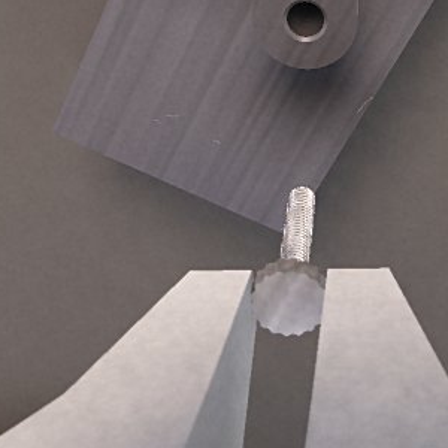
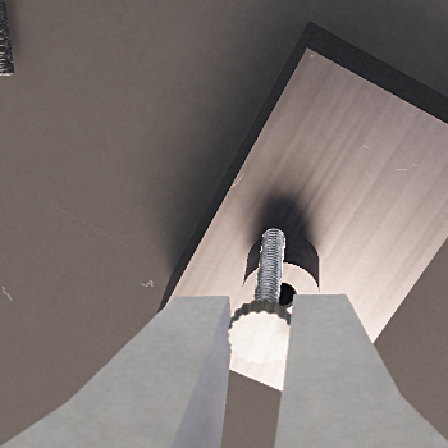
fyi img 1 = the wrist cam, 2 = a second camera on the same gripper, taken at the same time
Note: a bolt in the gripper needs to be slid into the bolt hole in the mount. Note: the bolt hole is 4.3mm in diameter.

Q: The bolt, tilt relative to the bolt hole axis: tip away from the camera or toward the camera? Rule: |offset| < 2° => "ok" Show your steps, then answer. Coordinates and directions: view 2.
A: If it were straight, the bolt would be seen about 29° from end-on
It's seen about 33° from end-on
Its rear end leans 33 - 29 = 4° away from the camera, so its tip points toward the camera
Final answer: Toward

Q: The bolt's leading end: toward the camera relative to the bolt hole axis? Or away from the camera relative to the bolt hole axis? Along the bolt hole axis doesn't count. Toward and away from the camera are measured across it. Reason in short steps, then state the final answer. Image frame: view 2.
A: View 2: tip at (274, 237), bolt hole at (280, 295)
View 1: tip at (302, 197), bolt hole at (305, 20)
Let g be the gap along the axis, d the offset away from view 2's camera, and s the offset to the right in view 2
s ≈ -1.7 mm
In view 2 it looks -7.6 mm out along the axis: 0.56 g + 0.83 d + 0.01 s = -7.6
In view 1 it looks 19.5 mm out along the axis: 0.35 g - 0.93 d + 0.09 s = 19.5
Solving: g = 11.4 mm, d = -16.8 mm
Final answer: Toward
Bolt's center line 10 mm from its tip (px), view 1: (296, 244)
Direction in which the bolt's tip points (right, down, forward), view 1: [-0.04, -0.42, 0.91]
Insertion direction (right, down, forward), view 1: [-0.02, -0.47, 0.88]
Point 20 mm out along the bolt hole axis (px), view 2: (273, 381)
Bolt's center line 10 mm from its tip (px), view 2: (268, 282)
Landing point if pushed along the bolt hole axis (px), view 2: (278, 199)
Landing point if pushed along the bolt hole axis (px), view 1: (308, 148)
